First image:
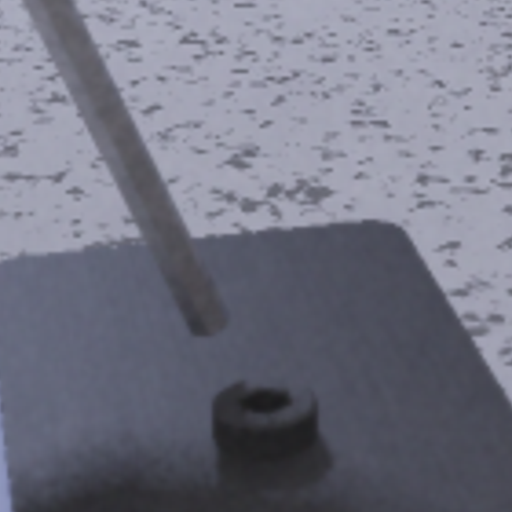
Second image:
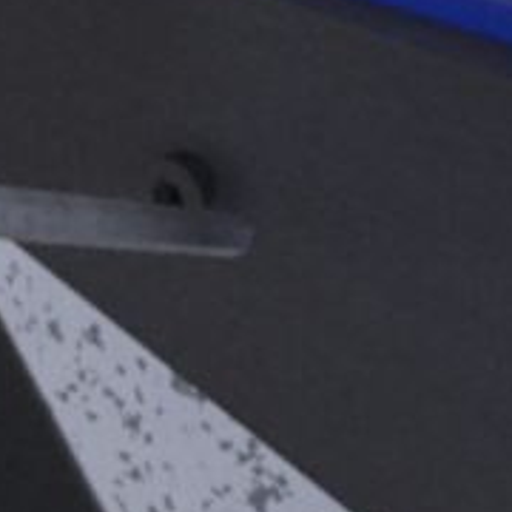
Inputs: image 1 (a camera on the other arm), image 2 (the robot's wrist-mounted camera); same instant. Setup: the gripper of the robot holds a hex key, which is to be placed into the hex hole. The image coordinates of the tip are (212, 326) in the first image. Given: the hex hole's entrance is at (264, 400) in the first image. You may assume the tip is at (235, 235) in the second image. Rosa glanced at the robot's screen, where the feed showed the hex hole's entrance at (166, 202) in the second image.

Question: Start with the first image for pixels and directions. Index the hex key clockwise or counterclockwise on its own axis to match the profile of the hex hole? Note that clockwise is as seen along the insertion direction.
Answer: Counterclockwise

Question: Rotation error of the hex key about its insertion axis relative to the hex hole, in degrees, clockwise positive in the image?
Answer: +13.1

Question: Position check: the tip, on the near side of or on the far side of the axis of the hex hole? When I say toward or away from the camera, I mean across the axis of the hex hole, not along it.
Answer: Far side

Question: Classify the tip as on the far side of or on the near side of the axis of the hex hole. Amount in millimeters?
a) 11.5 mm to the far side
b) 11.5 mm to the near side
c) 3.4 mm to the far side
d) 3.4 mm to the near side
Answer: a

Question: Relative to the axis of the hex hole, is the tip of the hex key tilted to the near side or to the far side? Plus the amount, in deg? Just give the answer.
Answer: Far side, 4.8°

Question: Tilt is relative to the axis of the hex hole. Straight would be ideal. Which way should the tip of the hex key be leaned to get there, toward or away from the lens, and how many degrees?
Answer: Toward the lens, 4.8°

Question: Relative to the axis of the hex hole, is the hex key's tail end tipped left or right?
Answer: Left

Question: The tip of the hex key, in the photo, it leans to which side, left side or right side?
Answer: right

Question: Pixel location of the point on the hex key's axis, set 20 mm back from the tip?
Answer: (133, 169)

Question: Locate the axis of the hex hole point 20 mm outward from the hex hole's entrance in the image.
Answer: (255, 215)

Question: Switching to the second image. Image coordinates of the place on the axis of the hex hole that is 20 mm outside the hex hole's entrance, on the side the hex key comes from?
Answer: (28, 250)

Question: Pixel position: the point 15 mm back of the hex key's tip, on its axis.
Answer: (137, 226)

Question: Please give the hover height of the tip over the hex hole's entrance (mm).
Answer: 3.0 mm

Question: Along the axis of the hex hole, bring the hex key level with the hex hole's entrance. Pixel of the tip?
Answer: (255, 227)

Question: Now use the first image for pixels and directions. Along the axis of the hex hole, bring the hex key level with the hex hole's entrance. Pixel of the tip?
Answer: (213, 352)

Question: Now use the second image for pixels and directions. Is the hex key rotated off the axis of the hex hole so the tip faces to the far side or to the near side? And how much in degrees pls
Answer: Far side, 13.9°

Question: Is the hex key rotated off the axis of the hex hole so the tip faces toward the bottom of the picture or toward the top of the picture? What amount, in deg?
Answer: Down, 16.4°

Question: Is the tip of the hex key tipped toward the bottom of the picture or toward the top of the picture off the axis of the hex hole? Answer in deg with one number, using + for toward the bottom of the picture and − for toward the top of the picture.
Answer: +16.4
